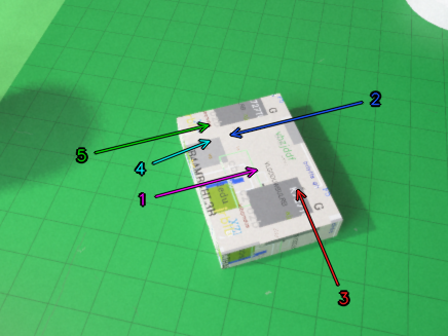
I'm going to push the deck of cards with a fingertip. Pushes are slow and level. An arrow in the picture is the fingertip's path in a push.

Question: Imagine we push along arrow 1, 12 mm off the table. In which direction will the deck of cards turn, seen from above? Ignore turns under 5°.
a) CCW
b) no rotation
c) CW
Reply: b
